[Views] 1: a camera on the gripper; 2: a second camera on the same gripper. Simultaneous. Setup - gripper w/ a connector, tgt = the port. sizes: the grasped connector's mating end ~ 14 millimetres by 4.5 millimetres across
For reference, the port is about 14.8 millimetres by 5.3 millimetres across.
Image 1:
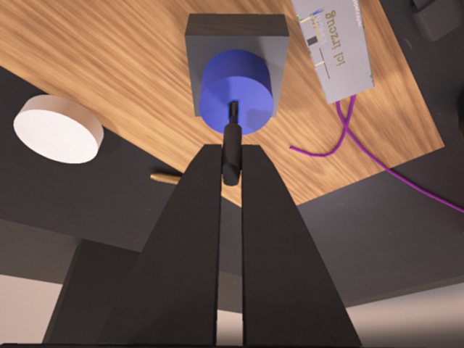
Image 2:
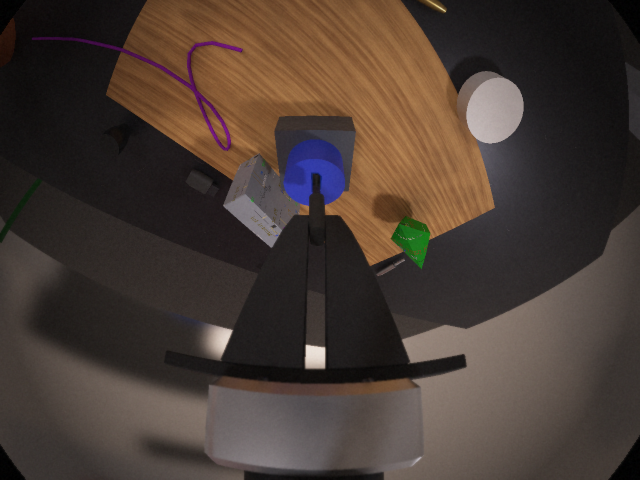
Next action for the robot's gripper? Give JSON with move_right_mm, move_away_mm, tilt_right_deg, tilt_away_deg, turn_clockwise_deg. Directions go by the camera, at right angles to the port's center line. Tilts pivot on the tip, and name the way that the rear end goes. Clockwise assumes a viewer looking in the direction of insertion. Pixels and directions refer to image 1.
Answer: {"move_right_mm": 0.0, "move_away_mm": 0.1, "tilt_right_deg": 2, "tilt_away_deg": 1, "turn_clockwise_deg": 0}
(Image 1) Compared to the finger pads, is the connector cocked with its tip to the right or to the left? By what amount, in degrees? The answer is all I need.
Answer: Right, 2°
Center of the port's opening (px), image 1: (233, 111)
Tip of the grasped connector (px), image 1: (233, 125)
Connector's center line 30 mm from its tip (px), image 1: (231, 170)
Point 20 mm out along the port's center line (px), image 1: (233, 138)
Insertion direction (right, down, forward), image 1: [0.01, -0.79, 0.61]
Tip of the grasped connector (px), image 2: (316, 194)
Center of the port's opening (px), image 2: (316, 182)
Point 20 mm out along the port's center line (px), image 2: (316, 204)
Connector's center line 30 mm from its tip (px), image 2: (317, 233)
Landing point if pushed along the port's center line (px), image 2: (316, 182)
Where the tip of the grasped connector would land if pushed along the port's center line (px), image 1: (233, 111)
